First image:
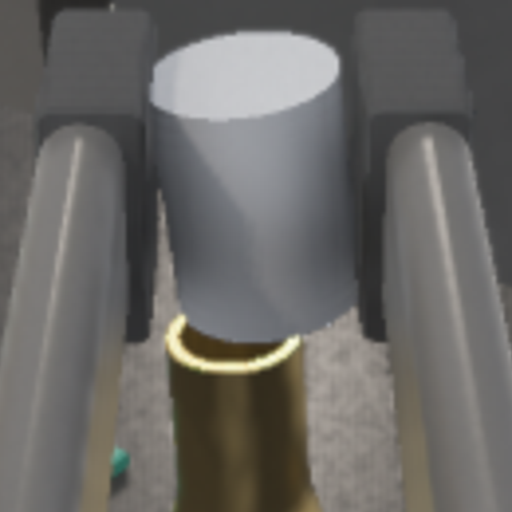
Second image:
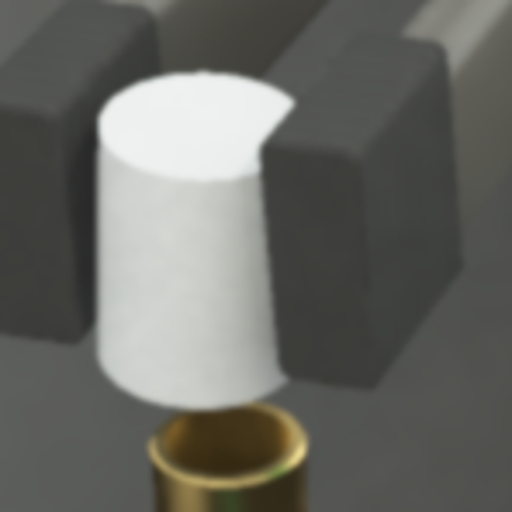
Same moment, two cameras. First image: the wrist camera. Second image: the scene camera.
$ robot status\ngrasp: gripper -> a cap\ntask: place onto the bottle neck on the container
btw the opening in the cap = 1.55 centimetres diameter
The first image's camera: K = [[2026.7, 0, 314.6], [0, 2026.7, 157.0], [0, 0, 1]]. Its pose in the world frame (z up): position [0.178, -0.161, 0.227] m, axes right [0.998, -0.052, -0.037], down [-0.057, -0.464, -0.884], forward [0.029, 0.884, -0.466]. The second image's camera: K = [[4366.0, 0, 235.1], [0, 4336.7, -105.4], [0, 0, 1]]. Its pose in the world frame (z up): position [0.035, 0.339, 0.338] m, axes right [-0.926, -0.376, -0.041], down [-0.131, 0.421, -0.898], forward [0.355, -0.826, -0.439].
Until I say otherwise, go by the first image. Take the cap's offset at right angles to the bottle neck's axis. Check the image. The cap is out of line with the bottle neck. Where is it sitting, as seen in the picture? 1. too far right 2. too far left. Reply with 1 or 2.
1
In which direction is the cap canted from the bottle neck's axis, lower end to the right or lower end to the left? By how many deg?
Right, 4°
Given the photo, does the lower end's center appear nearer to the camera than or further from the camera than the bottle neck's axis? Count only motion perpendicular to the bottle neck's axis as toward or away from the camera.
Nearer
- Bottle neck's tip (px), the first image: [234, 333]
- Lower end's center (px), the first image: [270, 293]
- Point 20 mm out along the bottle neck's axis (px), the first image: [223, 167]
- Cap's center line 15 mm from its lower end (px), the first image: [253, 166]
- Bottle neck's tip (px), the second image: [228, 440]
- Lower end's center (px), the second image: [199, 353]
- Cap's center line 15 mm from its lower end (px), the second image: [201, 219]
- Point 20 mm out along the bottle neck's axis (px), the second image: [219, 259]
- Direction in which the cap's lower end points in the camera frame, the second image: [-0.02, 0.89, 0.46]
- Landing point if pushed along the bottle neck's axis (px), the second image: [202, 413]
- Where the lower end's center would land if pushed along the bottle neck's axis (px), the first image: [273, 349]
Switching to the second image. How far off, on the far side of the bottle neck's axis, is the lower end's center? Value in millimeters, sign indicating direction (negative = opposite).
4.8
